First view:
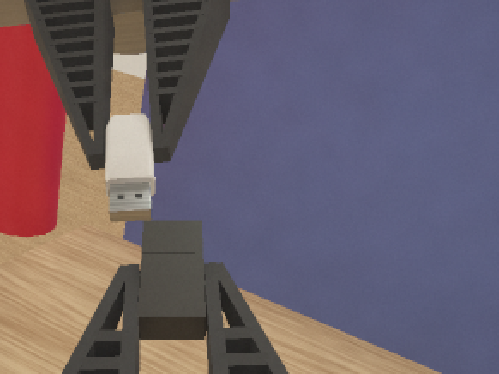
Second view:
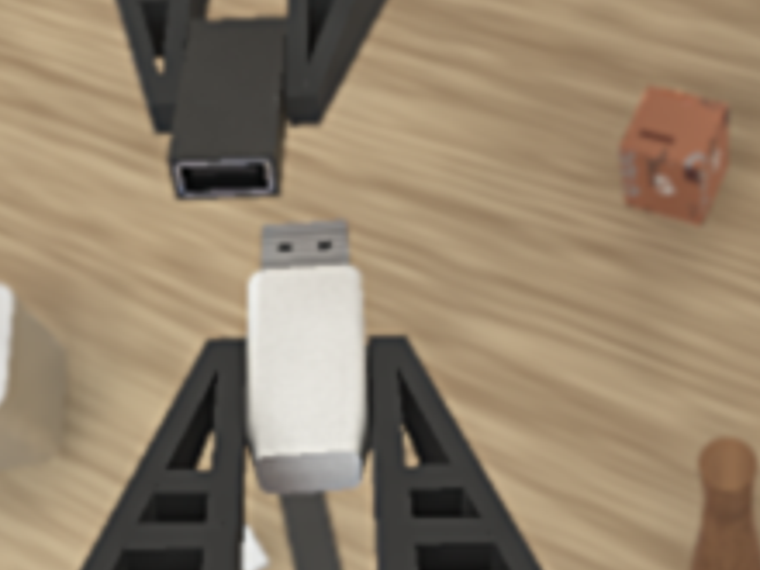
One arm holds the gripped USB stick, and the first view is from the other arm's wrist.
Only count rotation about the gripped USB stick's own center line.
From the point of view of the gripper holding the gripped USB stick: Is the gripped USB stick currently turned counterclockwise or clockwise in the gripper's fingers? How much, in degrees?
counterclockwise, 4°

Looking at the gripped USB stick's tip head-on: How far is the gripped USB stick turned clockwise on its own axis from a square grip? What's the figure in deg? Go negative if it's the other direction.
4

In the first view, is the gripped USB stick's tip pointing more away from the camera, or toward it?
toward
